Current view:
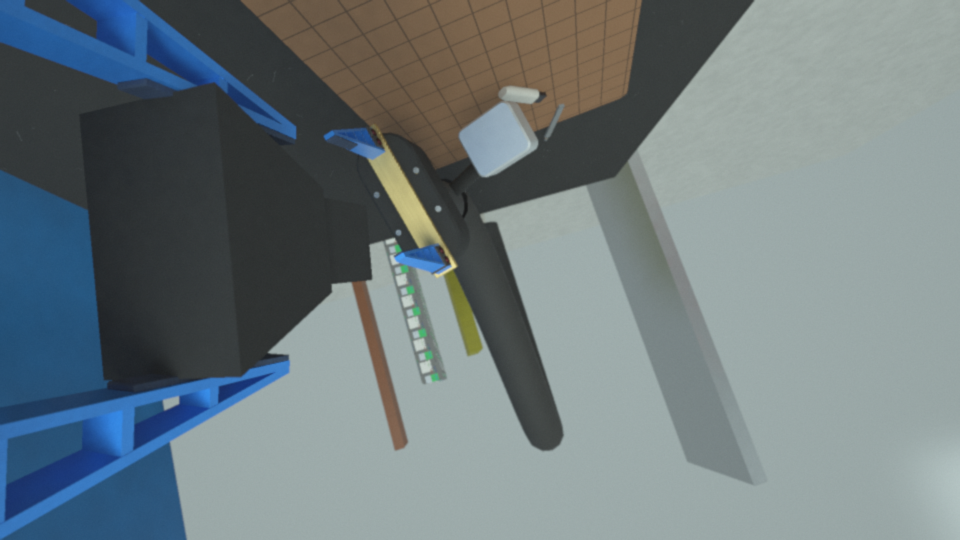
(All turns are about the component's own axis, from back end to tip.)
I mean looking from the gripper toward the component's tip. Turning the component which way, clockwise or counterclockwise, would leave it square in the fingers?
clockwise
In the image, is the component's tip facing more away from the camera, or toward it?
away
